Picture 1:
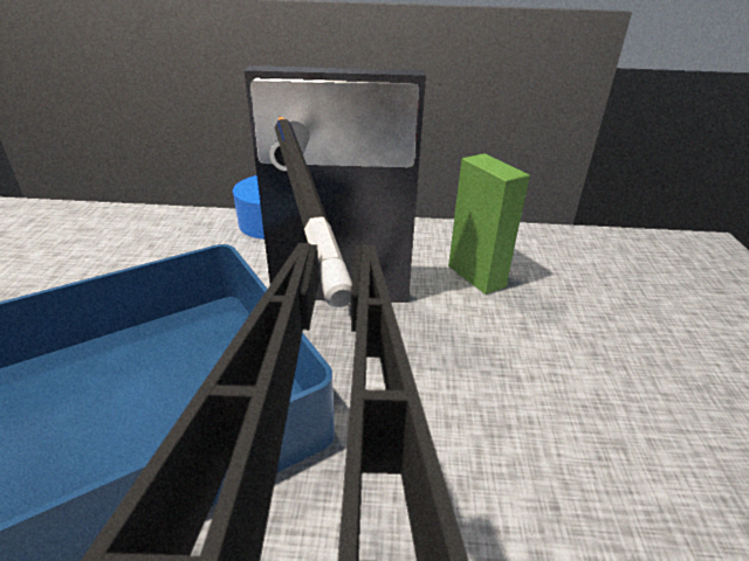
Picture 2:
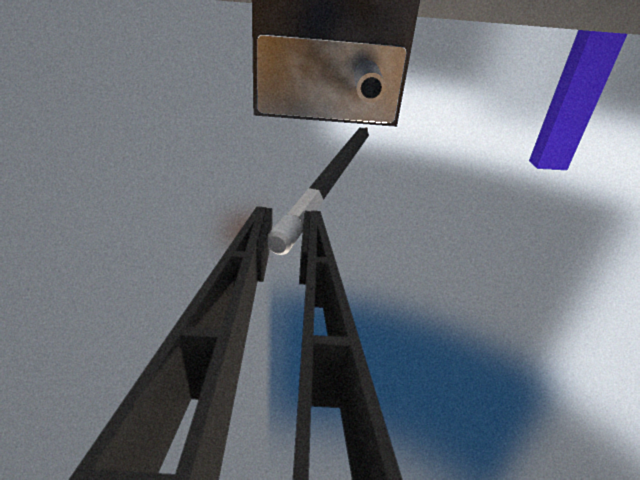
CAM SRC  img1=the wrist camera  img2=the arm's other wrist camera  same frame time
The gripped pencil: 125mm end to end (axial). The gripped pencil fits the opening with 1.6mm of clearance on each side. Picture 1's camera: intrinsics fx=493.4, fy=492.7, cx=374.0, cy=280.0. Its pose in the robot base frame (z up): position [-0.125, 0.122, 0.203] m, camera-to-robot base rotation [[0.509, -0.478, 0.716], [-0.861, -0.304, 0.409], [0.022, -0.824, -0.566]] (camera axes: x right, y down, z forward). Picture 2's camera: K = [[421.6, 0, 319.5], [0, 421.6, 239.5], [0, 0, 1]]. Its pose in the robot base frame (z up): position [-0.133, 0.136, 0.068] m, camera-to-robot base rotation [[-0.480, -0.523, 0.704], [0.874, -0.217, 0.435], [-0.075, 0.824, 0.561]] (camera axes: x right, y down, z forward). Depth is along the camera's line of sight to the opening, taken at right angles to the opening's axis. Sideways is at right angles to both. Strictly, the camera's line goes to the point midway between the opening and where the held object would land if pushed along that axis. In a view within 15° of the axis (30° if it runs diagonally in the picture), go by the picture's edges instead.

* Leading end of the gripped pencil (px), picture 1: (279, 116)
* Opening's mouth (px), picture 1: (285, 155)
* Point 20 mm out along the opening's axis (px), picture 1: (277, 172)
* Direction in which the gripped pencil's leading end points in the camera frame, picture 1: [-0.26, -0.59, 0.76]
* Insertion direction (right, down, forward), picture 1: [0.02, -0.57, 0.82]
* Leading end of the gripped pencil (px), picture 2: (367, 127)
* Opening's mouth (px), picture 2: (371, 88)
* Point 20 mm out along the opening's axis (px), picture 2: (374, 99)
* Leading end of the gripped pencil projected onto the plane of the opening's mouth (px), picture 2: (366, 124)
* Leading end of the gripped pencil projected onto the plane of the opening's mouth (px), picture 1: (281, 113)
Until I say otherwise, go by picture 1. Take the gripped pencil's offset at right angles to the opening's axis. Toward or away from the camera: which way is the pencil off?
Toward the camera
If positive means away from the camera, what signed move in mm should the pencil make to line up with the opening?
+16 mm
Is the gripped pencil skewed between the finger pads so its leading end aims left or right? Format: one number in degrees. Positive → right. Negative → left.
-16
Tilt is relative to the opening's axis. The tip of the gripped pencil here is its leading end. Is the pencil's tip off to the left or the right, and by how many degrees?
The left, 15°
